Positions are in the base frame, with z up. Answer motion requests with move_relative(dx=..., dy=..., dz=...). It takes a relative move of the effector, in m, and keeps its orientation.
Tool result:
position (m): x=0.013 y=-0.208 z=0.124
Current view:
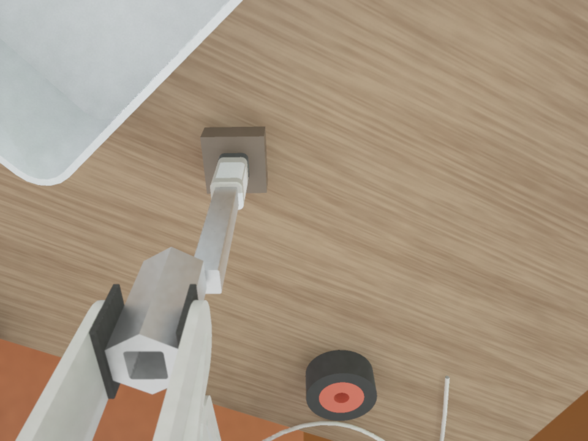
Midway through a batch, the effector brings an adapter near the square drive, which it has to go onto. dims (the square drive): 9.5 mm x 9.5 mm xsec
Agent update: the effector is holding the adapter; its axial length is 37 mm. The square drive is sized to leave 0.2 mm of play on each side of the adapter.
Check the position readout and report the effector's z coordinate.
0.124 m
